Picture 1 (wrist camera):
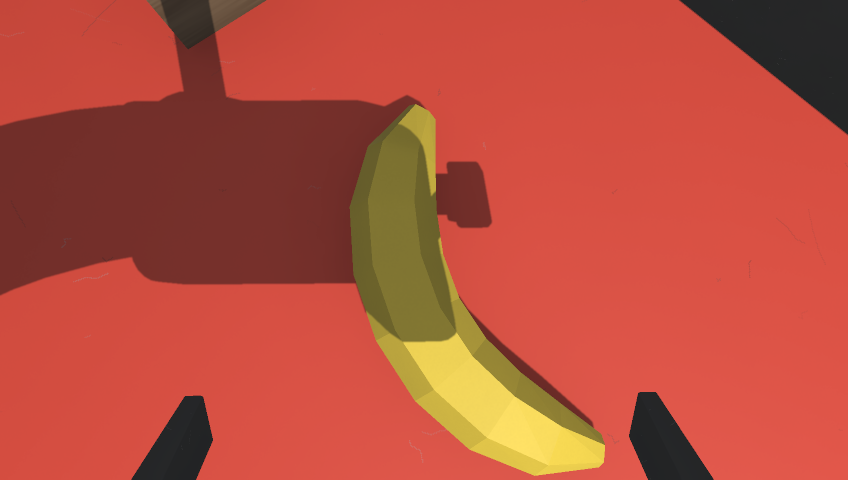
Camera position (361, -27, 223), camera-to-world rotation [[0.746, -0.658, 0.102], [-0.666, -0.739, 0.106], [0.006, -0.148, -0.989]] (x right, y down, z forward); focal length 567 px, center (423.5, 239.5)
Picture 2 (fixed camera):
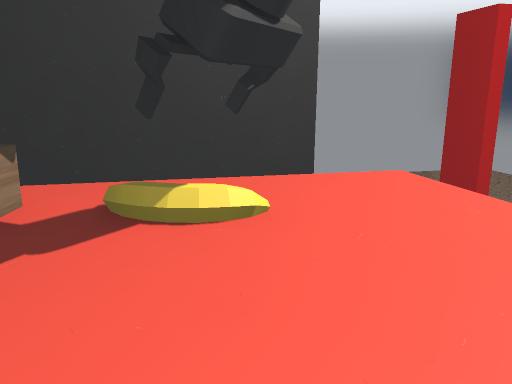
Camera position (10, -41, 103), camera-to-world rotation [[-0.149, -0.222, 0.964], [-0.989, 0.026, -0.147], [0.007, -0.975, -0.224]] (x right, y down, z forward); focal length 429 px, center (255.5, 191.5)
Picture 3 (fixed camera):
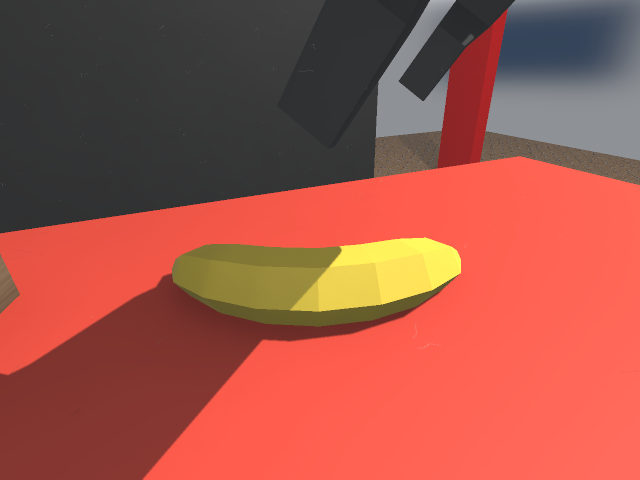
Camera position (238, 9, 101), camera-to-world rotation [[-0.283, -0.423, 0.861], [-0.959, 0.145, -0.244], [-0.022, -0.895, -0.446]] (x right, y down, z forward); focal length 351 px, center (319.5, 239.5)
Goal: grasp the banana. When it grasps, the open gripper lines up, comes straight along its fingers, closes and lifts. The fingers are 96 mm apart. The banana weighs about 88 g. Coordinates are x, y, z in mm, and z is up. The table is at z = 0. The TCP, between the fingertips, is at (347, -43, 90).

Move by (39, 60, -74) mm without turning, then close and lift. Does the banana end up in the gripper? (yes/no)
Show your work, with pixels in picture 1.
Open fingertips: (263, 189) and (521, 188)
Their height above the table: 17 mm
Way in: clear.
The fingers overlap it by 20 mm from their tips.
Width at the pads: 32 mm
Once gripped, the pads press on it about 10° from head-on.
Weight: about 88 g
Center of mass: (440, 308)
The pads can hold that.
Answer: yes
